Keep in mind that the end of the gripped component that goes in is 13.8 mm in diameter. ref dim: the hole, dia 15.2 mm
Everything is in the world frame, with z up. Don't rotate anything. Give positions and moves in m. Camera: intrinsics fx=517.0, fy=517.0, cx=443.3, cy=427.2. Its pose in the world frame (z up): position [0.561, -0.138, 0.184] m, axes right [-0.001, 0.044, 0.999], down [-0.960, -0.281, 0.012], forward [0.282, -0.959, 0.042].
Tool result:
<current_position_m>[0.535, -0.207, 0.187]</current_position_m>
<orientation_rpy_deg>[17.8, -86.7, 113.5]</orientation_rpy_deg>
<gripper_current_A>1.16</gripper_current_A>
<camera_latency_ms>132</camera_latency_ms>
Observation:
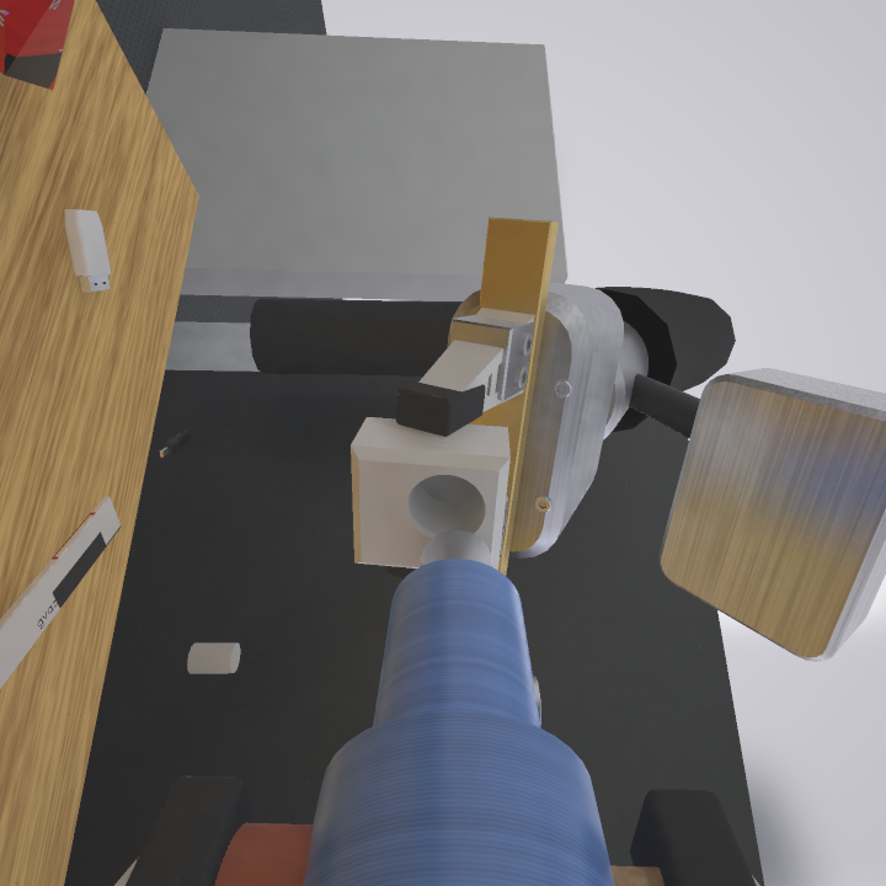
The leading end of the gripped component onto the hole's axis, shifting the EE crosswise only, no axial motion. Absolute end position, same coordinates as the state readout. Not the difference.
[0.543, -0.200, 0.185]
